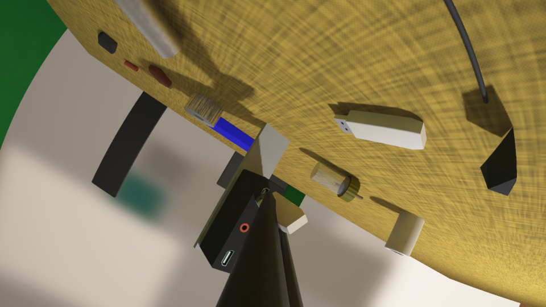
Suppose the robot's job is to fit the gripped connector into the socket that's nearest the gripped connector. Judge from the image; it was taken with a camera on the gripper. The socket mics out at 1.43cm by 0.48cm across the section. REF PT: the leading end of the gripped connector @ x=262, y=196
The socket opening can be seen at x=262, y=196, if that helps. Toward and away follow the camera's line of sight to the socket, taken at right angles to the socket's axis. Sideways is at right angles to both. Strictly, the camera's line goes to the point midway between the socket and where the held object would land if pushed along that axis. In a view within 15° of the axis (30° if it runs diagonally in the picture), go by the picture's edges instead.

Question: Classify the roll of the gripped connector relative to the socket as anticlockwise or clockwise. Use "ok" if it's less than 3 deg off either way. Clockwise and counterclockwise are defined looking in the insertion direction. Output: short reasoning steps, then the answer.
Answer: Across its tip, its midline runs from x=255, y=201 to x=270, y=192
Matched to the socket, that would run from x=258, y=204 to x=267, y=189
So it's rolled about 30° clockwise
Answer: Clockwise
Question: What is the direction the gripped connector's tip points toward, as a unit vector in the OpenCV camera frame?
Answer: [-0.46, -0.19, 0.87]
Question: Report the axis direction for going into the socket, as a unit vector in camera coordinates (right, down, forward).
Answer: [-0.52, -0.11, 0.85]
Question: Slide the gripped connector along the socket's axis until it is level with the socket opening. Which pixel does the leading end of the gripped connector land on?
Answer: x=262, y=196
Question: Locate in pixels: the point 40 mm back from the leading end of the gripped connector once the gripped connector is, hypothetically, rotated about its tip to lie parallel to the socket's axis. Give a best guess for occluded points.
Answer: x=293, y=212
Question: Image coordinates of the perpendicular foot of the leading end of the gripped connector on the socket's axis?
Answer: x=262, y=196
